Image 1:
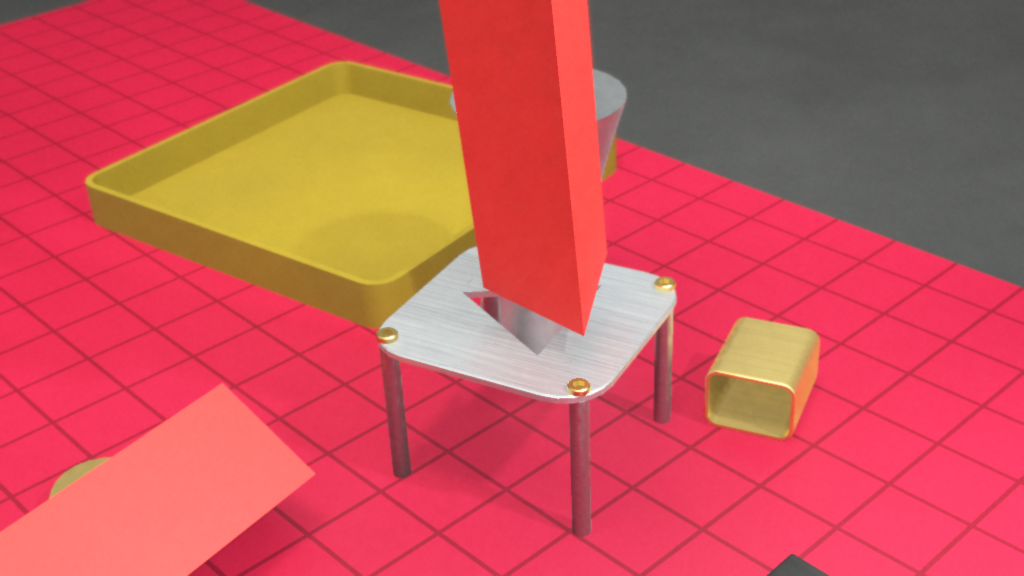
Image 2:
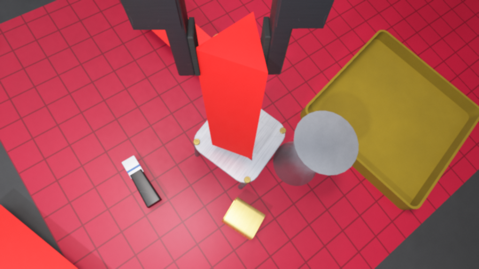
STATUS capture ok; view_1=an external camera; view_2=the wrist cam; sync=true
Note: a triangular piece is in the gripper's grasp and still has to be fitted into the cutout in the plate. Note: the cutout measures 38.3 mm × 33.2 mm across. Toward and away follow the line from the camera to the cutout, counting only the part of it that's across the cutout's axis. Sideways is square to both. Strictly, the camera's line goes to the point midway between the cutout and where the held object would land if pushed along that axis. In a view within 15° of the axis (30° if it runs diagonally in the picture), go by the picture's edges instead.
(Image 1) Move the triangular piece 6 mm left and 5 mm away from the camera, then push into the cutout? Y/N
No. Tilt the triangular piece's top 4° right and 7° away from the camera, pivoting on its bottom. Roll it 15° clockwise, as seen from its top. Then make that move, and guide it straight in.
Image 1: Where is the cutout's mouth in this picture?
[533, 309]
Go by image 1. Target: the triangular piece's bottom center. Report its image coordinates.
[557, 291]
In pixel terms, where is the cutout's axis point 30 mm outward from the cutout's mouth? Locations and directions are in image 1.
[529, 209]
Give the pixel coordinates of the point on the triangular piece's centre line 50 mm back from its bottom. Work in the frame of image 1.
[539, 124]
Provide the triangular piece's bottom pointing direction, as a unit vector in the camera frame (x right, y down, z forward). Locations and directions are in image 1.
[0.11, 0.79, 0.60]
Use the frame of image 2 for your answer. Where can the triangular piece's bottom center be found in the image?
[236, 141]
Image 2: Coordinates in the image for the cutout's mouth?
[241, 137]
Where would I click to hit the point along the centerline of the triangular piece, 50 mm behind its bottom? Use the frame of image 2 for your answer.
[236, 115]
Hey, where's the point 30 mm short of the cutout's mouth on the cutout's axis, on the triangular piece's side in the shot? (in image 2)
[246, 126]
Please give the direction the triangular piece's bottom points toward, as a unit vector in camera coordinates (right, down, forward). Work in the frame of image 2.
[-0.02, 0.38, 0.93]
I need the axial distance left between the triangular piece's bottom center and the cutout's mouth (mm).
8 mm
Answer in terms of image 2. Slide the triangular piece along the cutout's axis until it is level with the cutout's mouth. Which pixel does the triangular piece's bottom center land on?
[234, 143]
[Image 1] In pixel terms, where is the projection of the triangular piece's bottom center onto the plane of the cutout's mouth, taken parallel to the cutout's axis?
[558, 318]
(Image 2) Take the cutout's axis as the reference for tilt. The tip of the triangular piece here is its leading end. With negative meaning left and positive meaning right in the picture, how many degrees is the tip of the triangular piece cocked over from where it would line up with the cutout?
7°
